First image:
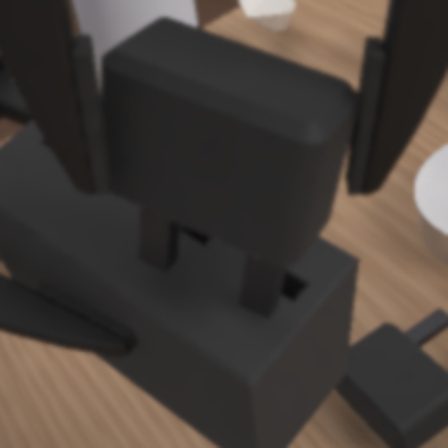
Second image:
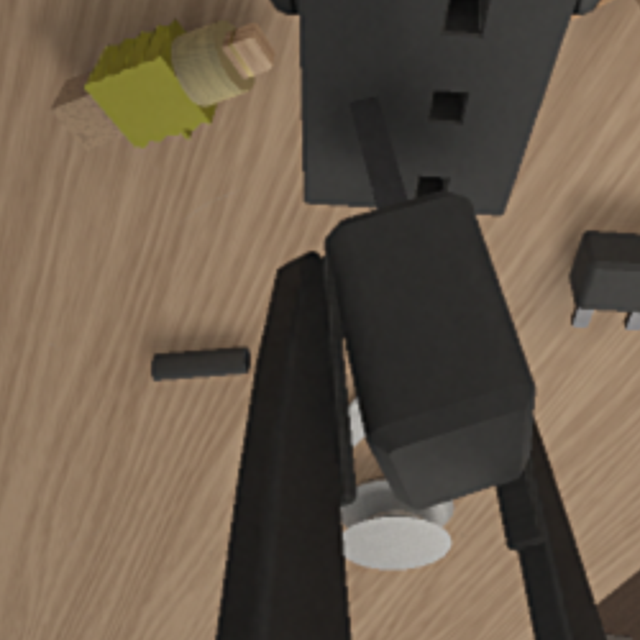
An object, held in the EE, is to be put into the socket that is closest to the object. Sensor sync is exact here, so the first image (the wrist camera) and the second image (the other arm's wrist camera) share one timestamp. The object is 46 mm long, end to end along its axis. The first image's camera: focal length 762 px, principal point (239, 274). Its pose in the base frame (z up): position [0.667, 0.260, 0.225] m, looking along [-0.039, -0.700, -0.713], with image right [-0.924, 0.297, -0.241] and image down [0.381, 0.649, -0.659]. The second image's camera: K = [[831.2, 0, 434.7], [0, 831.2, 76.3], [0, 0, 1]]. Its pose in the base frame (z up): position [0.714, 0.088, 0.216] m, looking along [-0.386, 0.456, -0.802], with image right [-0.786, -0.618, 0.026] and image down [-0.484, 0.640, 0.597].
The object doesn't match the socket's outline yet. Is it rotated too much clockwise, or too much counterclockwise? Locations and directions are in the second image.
It's rotated too much counterclockwise.
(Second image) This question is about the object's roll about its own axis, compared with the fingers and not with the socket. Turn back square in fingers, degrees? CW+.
-28°
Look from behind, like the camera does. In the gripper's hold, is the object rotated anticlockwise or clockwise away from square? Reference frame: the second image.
It's rotated clockwise by 28 degrees.
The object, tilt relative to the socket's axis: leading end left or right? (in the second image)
left
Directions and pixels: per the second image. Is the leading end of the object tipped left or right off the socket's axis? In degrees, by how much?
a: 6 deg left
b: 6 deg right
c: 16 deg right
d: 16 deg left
d
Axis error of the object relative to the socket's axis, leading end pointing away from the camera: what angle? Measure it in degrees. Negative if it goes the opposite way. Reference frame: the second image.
-1
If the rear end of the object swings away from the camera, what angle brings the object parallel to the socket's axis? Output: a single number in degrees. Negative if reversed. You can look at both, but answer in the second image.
-1
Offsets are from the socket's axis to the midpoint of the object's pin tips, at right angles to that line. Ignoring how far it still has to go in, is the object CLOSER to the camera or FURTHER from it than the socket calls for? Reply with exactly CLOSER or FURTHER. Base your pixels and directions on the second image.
CLOSER
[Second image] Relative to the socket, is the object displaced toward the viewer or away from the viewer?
Toward the viewer
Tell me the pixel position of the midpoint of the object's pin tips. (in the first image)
(206, 284)
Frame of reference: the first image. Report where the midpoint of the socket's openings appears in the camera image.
(240, 255)
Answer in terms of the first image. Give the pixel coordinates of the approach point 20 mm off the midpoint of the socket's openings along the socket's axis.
(233, 189)
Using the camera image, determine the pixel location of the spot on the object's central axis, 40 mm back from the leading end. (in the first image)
(228, 100)
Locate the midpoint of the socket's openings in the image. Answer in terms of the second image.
(438, 151)
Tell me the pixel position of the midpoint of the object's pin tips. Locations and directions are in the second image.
(375, 151)
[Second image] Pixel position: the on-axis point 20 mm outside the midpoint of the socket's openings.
(437, 271)
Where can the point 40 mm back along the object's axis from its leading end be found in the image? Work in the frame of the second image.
(449, 416)
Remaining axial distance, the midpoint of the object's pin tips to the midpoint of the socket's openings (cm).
0.12 cm
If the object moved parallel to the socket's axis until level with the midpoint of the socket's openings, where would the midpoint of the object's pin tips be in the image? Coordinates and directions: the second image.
(375, 145)
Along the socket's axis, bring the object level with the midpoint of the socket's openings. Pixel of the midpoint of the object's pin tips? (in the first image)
(207, 287)
